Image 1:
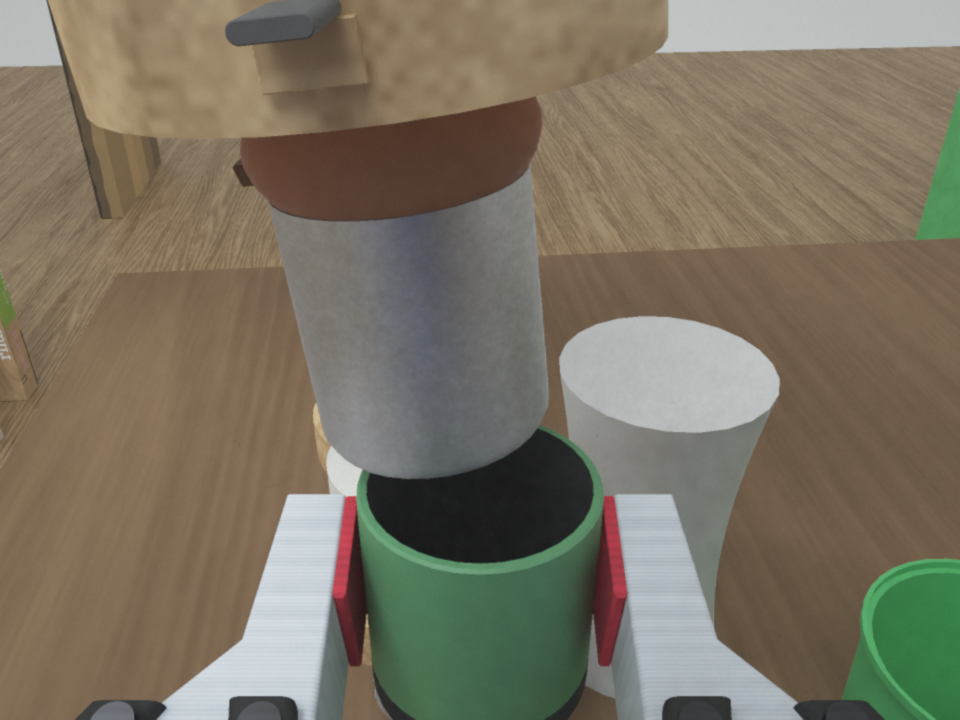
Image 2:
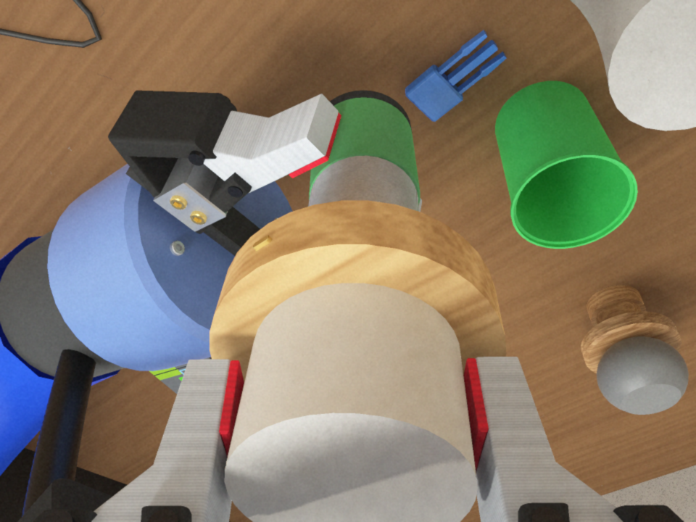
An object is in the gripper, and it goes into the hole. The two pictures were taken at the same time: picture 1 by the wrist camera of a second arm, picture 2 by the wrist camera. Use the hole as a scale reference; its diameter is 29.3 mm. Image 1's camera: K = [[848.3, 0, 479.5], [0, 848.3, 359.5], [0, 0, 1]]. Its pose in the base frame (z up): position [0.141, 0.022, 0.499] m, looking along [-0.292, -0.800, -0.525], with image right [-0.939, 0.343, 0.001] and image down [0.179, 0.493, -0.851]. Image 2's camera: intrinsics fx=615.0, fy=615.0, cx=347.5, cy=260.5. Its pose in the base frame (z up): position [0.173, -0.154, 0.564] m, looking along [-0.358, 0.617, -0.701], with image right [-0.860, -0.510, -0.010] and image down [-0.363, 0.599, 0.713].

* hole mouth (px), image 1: (479, 482)
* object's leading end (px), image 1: (437, 412)
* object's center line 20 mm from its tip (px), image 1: (414, 269)
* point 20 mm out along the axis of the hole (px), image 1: (479, 348)
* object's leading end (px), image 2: (363, 200)
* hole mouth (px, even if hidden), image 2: (364, 200)
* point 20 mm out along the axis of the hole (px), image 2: (366, 249)
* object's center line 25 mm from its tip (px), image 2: (361, 259)
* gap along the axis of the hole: 8.3 mm
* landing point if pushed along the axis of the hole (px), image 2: (363, 181)
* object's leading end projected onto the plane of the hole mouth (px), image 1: (438, 464)

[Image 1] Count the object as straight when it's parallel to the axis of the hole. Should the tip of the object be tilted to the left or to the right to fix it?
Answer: The tip should be tilted to the left.

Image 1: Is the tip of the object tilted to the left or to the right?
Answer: The tip is tilted to the right.

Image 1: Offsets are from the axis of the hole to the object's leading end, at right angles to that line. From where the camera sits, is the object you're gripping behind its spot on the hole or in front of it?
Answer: Behind

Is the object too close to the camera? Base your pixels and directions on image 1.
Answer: No.

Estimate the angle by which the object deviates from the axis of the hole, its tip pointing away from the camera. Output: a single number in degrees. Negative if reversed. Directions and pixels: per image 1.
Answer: -1.7
